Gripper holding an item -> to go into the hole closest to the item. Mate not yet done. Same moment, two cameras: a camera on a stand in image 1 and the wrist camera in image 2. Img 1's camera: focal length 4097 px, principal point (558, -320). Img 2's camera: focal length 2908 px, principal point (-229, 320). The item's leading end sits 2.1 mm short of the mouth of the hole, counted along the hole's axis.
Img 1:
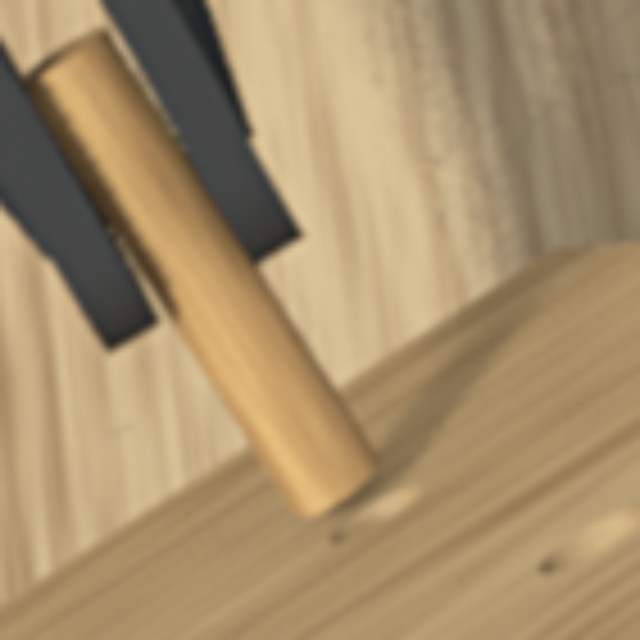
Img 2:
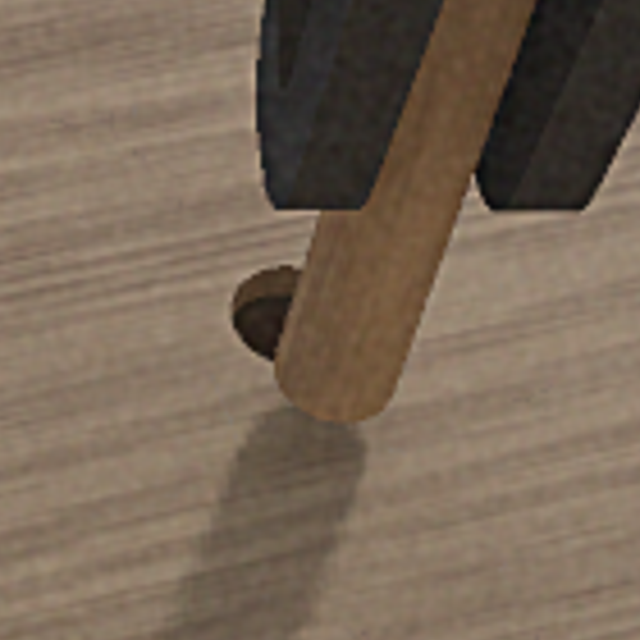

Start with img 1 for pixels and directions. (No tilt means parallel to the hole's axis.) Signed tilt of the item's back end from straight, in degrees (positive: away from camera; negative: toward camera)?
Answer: -5.1°

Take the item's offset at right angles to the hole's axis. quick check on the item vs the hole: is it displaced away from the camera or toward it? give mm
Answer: away from the camera, 5.8 mm

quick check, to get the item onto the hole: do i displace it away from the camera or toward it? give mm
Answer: toward the camera, 5.8 mm

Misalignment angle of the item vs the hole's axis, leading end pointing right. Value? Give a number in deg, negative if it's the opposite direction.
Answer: 3.1
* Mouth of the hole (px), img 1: (376, 513)
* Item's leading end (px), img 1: (337, 486)
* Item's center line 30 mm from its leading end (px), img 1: (117, 141)
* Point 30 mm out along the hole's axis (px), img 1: (170, 146)
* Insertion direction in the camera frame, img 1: [0.49, 0.87, 0.03]
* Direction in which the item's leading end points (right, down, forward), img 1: [0.52, 0.85, 0.13]
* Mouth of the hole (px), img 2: (292, 316)
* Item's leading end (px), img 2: (334, 374)
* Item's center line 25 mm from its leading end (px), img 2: (433, 80)
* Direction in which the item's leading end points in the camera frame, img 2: [-0.06, 0.65, 0.76]
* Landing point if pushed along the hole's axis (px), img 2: (328, 393)
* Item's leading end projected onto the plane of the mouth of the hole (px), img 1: (351, 511)

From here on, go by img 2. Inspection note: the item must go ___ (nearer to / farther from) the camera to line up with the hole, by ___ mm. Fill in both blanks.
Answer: Farther from, 4.9 mm

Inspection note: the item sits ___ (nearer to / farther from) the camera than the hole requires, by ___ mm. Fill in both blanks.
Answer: Nearer to, 4.9 mm
